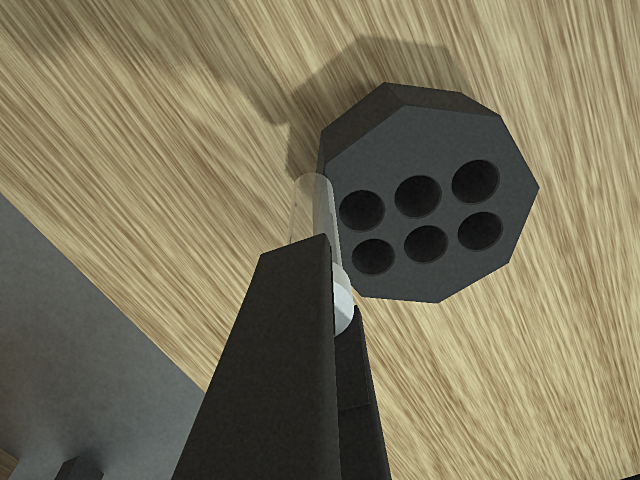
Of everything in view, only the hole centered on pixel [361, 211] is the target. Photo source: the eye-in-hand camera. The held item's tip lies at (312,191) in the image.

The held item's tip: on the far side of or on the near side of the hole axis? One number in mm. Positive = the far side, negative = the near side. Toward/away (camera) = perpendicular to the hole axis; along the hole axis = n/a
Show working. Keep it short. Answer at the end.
Tip at (312,191), hole at (361,211)
Gap along the axis ≈ 7.3 mm
Pushed straight in, it lands at (312,185)
Its miss has a component of 32.8 px to the near side
Scale that way ≈ 1.65 px/mm
Offset = 32.8 / 1.65 = 19.9 mm
Final answer: -19.9
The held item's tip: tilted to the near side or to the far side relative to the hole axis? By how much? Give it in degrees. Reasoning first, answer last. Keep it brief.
If it were straight, the held item would be seen about 23° from end-on
It's seen about 22° from end-on
Its rear end leans 23 - 22 = 1° to the near side, so its tip points to the far side
Final answer: 1 degree to the far side
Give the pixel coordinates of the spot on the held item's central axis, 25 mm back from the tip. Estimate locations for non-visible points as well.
(312,211)
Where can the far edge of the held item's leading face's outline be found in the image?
(315,207)
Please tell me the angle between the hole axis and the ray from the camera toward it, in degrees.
27
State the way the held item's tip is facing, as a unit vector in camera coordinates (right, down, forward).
[-0.02, -0.48, 0.88]
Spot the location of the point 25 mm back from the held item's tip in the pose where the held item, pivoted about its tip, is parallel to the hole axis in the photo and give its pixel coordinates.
(312,211)
